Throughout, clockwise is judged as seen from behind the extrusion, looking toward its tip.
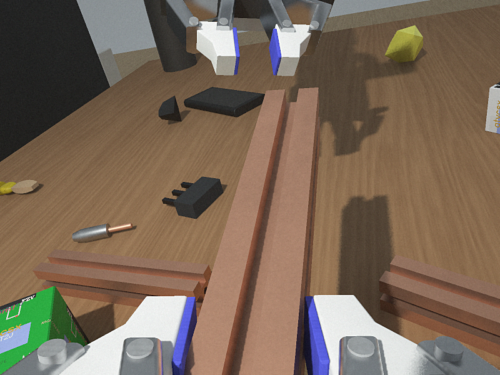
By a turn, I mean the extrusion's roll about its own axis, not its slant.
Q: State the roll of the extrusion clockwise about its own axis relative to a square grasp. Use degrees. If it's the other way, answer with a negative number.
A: -8.3
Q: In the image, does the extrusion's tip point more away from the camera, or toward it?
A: Away
